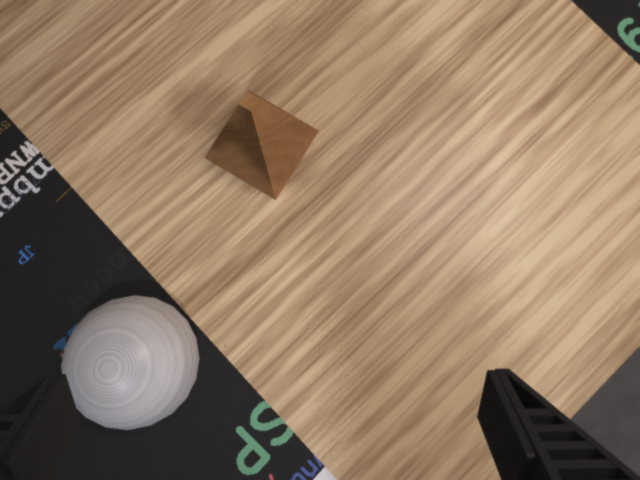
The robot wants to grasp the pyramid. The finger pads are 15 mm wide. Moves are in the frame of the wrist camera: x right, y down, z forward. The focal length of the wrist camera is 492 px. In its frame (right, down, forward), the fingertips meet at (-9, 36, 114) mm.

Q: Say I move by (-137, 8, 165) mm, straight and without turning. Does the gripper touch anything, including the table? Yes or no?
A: Yes

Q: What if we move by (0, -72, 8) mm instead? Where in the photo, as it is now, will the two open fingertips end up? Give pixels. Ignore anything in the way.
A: (91, 94) and (470, 95)

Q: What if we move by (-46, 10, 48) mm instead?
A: (6, 380) and (293, 377)

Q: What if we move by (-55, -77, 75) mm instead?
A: (28, 133) and (275, 133)

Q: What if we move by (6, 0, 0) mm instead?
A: (101, 397) and (507, 393)

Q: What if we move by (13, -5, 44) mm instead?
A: (184, 338) and (478, 336)

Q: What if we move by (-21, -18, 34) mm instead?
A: (61, 299) and (375, 297)

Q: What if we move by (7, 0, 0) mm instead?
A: (105, 397) and (512, 393)

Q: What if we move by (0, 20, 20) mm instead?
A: (111, 446) and (457, 442)
